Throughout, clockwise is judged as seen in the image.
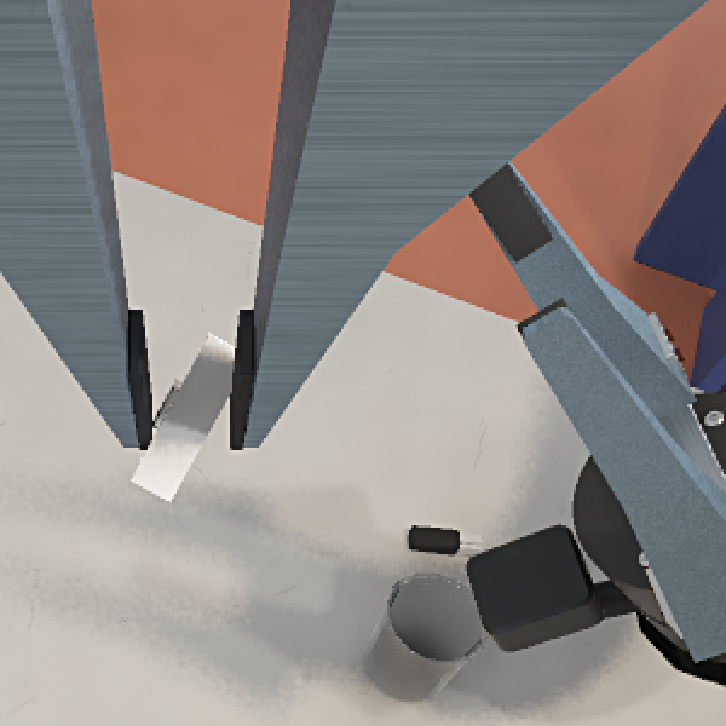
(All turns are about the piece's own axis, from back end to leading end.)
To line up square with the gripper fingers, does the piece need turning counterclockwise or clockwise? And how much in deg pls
Counterclockwise, 29°
